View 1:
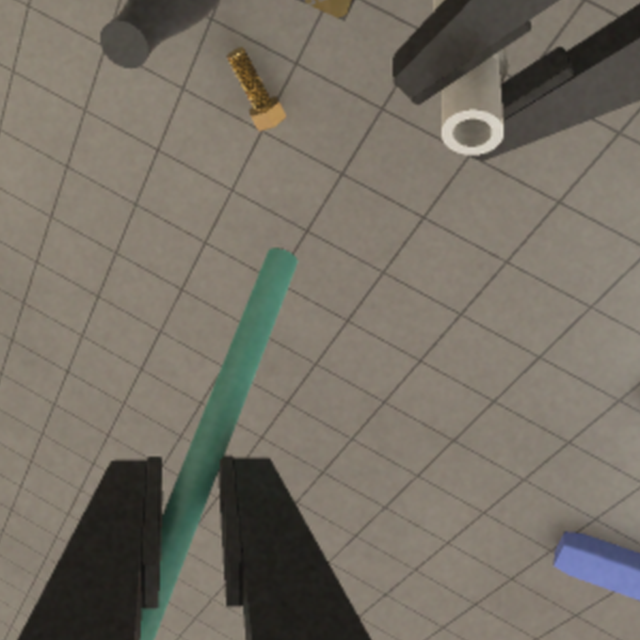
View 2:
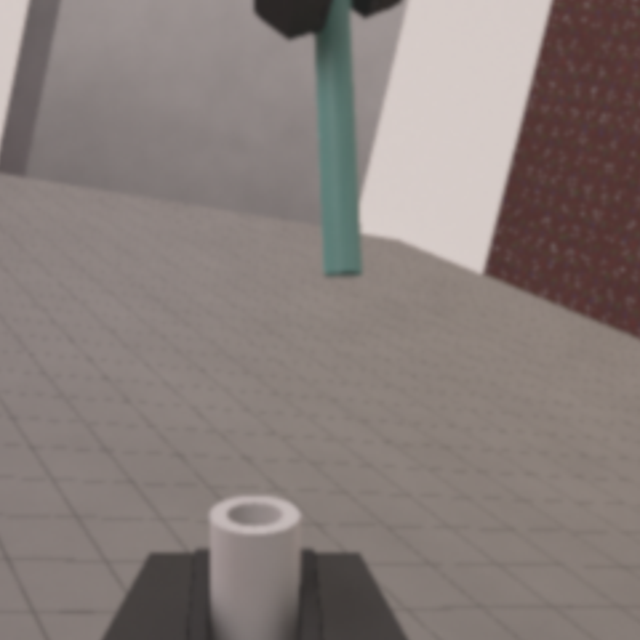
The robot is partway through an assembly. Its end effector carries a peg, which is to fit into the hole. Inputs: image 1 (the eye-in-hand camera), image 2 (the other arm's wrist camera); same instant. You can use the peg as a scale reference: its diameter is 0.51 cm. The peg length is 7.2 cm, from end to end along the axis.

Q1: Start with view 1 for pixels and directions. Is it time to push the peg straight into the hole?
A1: No. Tilt the peg's rear end 13° right and 15° closer to the camera, pivoting on its tip. Move the peg 28 mm right and 10 mm closer to the camera. Then slide it straight in.
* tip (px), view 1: [283, 255]
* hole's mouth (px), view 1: [472, 133]
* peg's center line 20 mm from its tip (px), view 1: [238, 371]
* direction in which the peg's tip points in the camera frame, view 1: [0.38, -0.81, 0.46]
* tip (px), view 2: [343, 275]
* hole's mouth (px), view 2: [254, 514]
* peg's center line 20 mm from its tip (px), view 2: [336, 125]
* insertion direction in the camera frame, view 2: [0.00, 0.99, 0.16]
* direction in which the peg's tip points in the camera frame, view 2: [0.03, 0.98, -0.18]
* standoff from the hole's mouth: 20 mm
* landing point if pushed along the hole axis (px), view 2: [341, 425]
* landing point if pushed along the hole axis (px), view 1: [297, 167]
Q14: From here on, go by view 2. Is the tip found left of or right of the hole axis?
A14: right
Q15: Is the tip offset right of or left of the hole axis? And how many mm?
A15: 10 mm right
